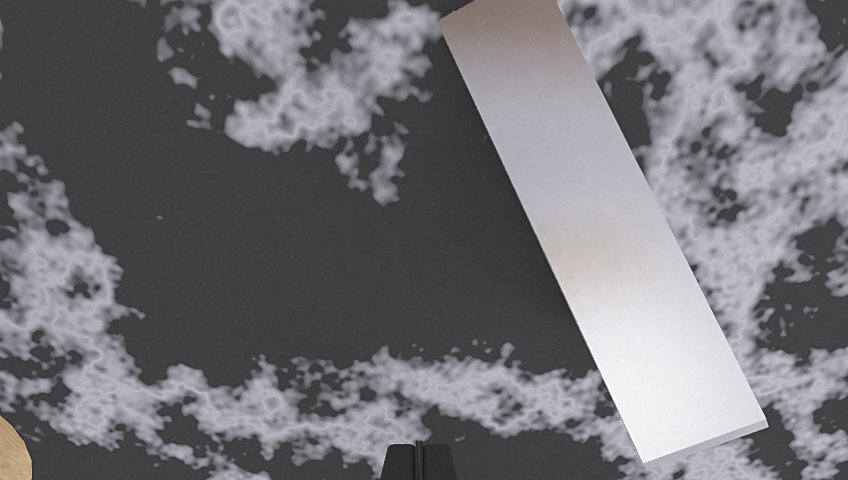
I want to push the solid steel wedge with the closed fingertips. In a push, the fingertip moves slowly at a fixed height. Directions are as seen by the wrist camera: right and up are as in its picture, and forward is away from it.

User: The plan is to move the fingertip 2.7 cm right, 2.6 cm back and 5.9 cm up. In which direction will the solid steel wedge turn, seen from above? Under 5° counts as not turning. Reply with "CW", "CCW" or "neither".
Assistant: CW

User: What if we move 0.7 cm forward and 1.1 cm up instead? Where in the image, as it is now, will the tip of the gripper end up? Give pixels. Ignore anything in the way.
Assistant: (419, 406)
